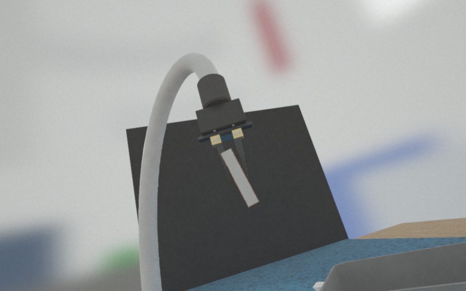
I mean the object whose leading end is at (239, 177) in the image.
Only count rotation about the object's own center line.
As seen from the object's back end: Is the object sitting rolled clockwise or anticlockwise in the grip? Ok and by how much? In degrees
11 degrees clockwise
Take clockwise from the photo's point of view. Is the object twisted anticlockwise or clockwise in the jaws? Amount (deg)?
11 degrees anticlockwise
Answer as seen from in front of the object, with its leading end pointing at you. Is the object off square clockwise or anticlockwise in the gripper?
anticlockwise
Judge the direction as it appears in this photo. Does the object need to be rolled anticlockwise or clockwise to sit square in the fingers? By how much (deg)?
11 degrees clockwise
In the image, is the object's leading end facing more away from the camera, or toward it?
toward
